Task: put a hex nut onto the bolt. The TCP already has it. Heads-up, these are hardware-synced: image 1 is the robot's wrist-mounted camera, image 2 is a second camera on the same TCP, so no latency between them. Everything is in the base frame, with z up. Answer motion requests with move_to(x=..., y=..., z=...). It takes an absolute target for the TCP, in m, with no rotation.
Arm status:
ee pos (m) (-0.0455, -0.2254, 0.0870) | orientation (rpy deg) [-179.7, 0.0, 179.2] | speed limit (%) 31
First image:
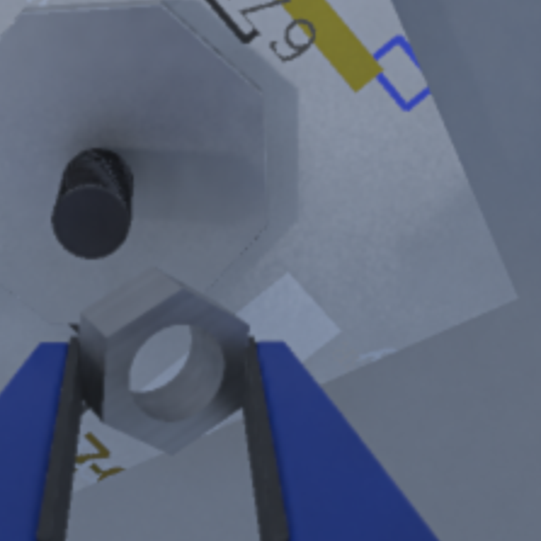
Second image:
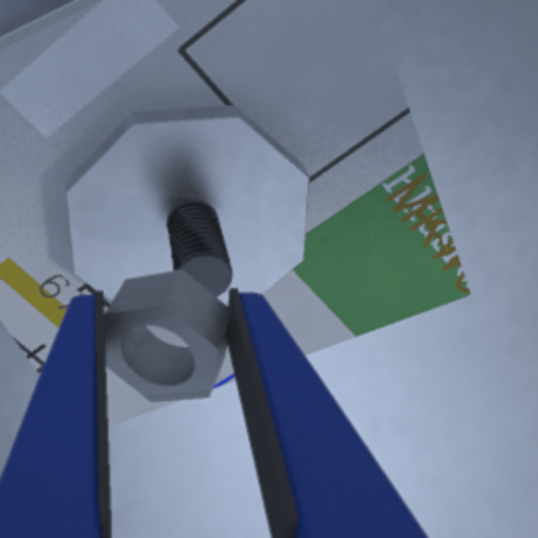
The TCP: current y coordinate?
-0.2254 m

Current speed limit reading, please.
31%

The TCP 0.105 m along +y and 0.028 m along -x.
move_to(x=-0.0735, y=-0.1204, z=0.0870)
